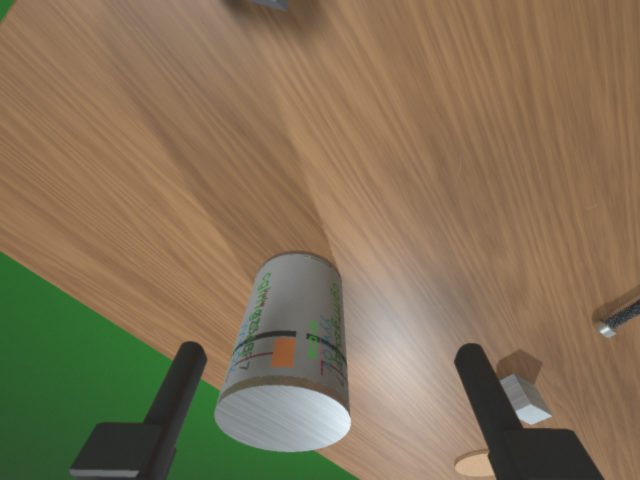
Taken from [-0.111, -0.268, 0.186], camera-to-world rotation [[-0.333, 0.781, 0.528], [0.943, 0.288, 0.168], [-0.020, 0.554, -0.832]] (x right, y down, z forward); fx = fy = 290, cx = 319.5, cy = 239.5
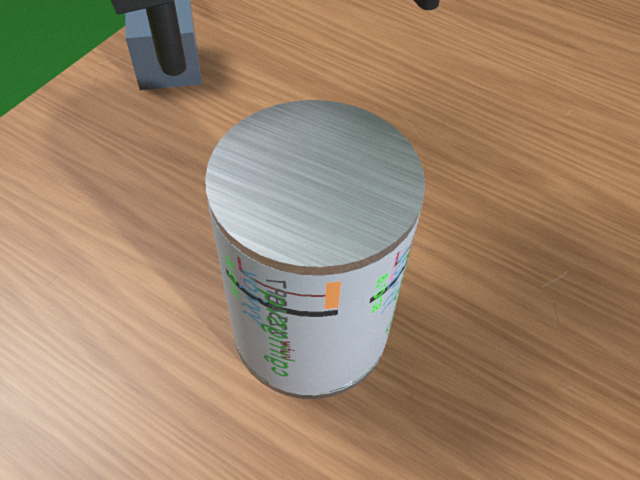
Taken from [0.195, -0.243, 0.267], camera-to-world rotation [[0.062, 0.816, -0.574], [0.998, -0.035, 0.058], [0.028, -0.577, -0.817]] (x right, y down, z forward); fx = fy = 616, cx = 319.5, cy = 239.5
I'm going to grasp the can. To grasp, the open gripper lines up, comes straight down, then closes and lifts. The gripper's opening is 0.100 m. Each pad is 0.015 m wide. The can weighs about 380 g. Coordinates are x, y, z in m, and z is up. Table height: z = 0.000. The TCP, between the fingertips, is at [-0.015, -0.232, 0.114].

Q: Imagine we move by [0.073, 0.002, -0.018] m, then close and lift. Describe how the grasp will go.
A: It's held firmly, and lifts cleanly.

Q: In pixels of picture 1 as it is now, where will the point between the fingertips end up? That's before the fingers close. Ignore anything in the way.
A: [288, 398]

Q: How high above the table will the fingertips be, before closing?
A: 0.096 m
